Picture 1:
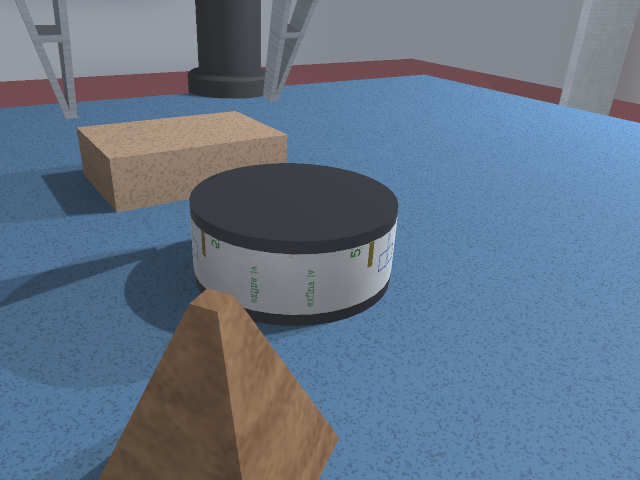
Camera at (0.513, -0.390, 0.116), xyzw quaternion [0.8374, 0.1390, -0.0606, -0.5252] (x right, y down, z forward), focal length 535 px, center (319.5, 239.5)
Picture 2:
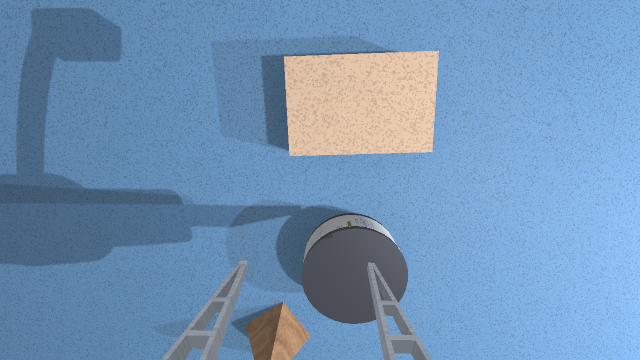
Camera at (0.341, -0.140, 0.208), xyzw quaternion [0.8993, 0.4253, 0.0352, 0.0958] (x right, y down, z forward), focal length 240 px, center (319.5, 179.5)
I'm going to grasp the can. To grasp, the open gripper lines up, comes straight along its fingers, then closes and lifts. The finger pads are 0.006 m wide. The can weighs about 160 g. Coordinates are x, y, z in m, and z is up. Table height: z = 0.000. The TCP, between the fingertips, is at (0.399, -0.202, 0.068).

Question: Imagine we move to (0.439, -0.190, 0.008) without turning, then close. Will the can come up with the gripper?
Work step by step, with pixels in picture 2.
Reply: Open fingertips: (307, 250) and (393, 252)
Their height above the table: 0.008 m
Way in: a finger hits the can at (305, 279).
Answer: No.

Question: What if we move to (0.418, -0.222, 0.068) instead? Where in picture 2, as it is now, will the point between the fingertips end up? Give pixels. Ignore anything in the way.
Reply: (302, 303)

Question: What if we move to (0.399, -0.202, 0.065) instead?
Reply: (307, 262)

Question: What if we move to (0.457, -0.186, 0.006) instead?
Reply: (366, 262)

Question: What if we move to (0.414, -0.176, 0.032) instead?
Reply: (347, 233)

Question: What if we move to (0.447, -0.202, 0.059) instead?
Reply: (351, 305)

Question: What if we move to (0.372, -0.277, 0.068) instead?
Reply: (194, 300)
